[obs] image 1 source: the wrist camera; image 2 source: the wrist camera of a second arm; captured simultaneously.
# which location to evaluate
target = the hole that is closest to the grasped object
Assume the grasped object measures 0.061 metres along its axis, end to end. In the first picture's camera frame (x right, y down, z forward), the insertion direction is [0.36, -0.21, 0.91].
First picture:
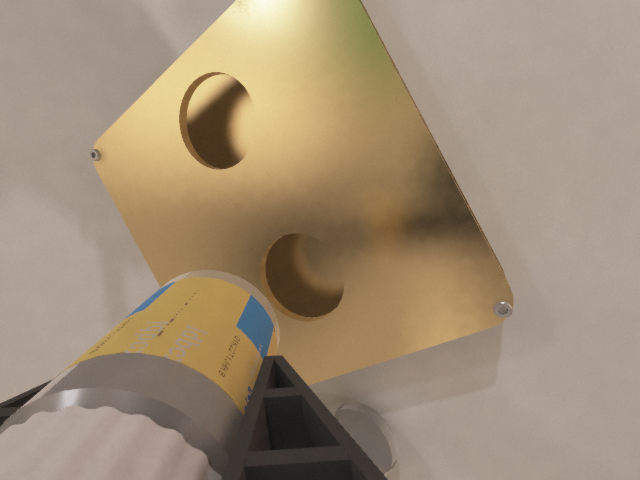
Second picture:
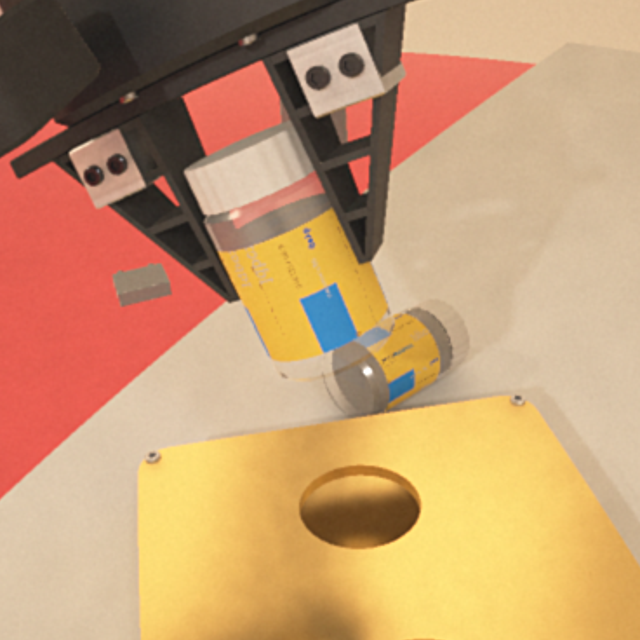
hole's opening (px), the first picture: (300, 278)
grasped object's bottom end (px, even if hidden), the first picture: (214, 329)
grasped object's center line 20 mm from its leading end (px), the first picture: (186, 376)
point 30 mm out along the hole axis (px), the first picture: (265, 305)
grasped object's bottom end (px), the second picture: (336, 349)
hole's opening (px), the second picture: (360, 504)
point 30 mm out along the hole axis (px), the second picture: (358, 431)
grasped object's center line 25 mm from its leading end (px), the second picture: (300, 268)
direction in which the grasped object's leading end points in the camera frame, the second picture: [0.38, 0.81, 0.46]
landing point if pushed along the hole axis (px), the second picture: (344, 516)
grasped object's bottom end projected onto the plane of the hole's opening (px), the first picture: (306, 265)
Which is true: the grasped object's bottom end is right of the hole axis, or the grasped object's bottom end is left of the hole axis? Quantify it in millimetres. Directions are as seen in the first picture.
3.1 mm right
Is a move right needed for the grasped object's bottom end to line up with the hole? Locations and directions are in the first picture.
no
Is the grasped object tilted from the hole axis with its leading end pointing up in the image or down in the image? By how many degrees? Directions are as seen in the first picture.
1° up
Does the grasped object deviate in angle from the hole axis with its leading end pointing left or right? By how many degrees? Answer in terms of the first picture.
21° left
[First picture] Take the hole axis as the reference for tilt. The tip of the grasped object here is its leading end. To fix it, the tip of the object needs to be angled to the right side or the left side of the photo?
It needs to be angled to the right side.
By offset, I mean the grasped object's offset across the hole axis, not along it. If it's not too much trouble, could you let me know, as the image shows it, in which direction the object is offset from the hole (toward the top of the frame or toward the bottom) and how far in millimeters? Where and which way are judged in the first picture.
Toward the top of the frame, 6.5 mm
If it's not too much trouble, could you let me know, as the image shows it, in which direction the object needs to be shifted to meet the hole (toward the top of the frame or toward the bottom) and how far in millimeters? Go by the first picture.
Toward the bottom of the frame, 6.5 mm
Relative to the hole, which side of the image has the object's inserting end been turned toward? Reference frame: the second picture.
Right
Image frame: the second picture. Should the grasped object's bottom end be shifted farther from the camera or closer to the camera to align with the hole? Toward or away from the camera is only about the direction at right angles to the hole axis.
farther
